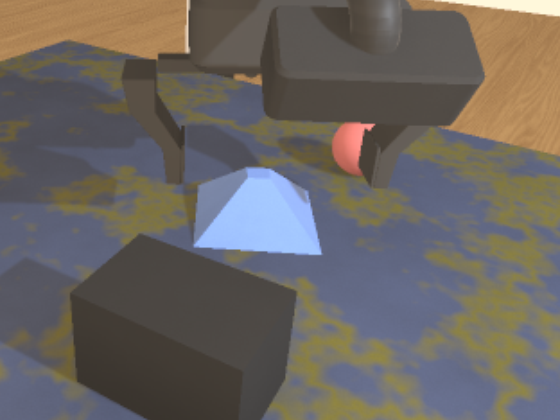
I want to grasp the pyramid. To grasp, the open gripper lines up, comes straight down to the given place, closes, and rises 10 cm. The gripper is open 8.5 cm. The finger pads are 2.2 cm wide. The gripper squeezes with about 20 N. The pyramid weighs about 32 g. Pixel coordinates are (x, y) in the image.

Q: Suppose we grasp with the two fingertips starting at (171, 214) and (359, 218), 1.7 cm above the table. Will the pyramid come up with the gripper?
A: No
